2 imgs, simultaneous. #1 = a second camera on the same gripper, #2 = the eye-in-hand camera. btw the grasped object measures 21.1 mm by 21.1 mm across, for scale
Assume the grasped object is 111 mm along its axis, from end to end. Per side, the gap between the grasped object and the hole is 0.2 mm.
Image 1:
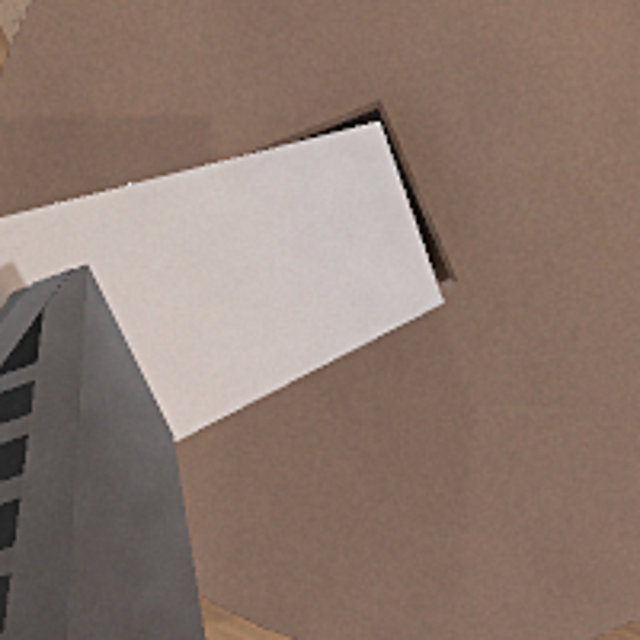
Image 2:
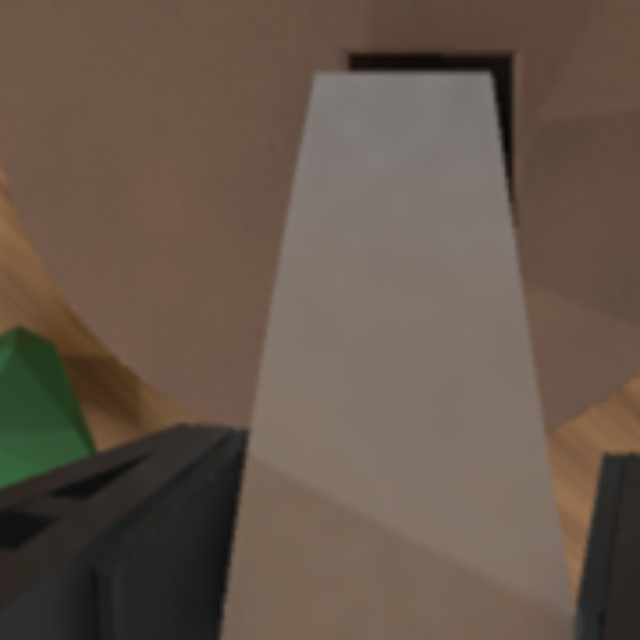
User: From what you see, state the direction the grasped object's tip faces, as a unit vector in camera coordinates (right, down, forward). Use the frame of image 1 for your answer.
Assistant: [0.27, -0.23, 0.94]

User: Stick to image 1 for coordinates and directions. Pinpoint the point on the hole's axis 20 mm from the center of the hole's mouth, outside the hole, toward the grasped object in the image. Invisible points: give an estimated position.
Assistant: (297, 266)

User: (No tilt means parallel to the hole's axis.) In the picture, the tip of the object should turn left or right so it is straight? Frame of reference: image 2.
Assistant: right

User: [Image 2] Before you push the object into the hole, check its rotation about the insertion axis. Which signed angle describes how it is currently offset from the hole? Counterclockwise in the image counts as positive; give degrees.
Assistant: -2°

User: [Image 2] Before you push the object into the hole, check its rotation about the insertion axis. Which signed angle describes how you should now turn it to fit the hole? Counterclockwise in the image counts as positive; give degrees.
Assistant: +2°

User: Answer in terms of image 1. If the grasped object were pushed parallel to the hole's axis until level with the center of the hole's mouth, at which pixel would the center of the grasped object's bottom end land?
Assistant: (343, 224)

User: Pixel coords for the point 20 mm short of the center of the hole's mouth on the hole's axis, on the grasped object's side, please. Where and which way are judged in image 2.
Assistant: (401, 176)

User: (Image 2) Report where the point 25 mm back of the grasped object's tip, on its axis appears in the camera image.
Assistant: (401, 237)

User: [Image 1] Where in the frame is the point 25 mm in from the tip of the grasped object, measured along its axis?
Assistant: (238, 275)

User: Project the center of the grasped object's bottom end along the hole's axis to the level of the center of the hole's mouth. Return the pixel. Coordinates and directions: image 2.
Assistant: (416, 137)

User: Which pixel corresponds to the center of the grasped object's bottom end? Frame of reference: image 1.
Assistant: (330, 240)

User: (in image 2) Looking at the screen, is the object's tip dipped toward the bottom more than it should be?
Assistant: No

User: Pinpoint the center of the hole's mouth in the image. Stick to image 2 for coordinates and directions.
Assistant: (430, 138)

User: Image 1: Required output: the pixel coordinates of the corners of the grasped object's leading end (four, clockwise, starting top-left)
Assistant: (222, 182), (379, 125), (440, 299), (283, 350)

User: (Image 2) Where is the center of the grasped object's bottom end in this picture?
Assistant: (402, 154)

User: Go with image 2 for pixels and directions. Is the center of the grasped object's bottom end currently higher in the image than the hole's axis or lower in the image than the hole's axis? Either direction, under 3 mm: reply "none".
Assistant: none

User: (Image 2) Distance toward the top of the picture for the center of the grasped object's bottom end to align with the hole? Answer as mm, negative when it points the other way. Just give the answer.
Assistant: -0.2

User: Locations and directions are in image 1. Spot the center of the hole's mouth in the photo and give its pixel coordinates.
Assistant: (329, 229)

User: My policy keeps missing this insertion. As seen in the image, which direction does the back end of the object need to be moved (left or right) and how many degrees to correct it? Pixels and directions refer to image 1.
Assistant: Right, 12 degrees

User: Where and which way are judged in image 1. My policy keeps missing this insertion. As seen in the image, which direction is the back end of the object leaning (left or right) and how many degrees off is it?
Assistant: Left, 12 degrees

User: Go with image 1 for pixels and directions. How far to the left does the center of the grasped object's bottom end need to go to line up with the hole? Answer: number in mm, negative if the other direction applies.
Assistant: 1.7

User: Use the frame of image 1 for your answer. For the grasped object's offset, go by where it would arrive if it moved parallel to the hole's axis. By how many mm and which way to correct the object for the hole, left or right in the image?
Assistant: 1.7 mm left

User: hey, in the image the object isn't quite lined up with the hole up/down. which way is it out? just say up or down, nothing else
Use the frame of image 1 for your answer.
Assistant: up

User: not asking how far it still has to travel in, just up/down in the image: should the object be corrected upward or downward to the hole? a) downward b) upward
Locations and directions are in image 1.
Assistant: a
